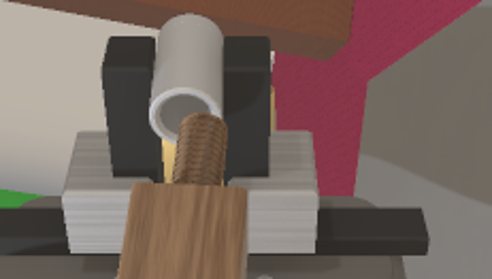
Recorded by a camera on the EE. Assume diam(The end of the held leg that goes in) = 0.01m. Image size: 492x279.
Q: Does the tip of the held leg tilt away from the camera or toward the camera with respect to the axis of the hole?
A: Toward
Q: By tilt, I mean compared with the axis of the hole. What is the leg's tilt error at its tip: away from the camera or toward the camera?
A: The tip is off by 8° toward the camera.
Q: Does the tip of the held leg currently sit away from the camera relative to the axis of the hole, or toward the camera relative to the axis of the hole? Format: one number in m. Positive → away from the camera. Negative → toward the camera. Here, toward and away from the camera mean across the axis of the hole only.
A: -0.0031
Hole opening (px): (185, 118)
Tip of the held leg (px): (203, 128)
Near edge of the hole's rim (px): (186, 97)
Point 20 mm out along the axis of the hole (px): (181, 184)
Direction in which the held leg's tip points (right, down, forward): [0.07, -0.81, 0.59]
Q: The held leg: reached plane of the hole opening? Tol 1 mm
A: No
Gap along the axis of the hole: 0.0067 m
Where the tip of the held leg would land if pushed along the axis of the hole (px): (204, 107)
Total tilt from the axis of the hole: 9 degrees
